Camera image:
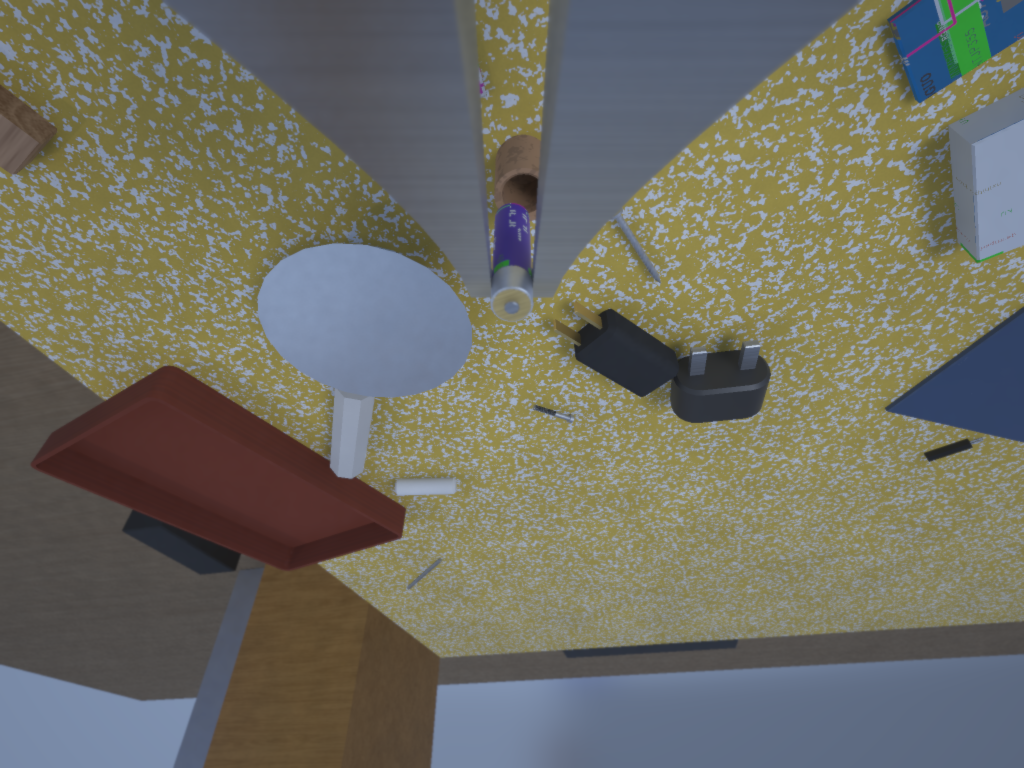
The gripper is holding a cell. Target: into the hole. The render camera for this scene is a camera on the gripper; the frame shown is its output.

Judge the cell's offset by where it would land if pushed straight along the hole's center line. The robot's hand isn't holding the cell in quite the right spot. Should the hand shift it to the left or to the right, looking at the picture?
It should shift it to the right.

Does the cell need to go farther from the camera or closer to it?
Closer to the camera, by 2 mm.

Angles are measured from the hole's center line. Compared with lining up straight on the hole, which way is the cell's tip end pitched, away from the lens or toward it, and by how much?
Away from the lens, 5°

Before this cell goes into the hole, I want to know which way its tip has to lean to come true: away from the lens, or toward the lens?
Toward the lens

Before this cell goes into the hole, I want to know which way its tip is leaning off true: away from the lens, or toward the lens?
Away from the lens
